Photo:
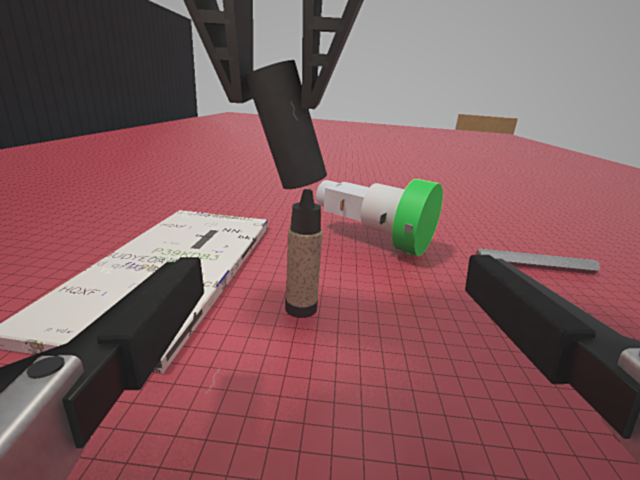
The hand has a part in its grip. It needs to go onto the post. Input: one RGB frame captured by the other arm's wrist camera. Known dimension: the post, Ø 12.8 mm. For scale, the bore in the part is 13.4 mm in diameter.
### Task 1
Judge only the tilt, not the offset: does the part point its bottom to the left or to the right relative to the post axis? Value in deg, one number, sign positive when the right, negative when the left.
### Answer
20

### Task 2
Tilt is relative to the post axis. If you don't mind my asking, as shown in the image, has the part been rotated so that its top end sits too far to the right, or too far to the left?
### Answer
Its top end sits 20° too far to the left.

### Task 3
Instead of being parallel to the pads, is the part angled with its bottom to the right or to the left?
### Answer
right

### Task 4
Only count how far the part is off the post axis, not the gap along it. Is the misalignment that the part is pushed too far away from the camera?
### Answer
No

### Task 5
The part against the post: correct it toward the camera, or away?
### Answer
away

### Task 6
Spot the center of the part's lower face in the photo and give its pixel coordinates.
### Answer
(305, 181)

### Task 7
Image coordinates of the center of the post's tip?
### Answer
(307, 190)

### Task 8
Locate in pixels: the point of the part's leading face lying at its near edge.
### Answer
(304, 186)

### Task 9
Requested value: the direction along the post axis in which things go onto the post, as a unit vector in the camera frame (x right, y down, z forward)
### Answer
[-0.07, 0.91, 0.40]

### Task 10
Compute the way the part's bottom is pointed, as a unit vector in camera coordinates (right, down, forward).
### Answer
[0.28, 0.89, 0.36]

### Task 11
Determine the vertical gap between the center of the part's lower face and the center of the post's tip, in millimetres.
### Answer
5.4 mm

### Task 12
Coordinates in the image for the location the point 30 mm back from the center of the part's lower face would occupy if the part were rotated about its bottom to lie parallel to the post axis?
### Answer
(309, 92)

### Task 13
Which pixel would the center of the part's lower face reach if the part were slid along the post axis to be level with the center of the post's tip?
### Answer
(304, 195)
